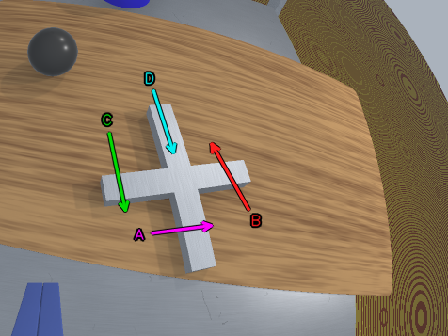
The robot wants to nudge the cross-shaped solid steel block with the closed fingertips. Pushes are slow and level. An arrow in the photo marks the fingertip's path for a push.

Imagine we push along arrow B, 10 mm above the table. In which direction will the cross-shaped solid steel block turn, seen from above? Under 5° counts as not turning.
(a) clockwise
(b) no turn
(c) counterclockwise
c
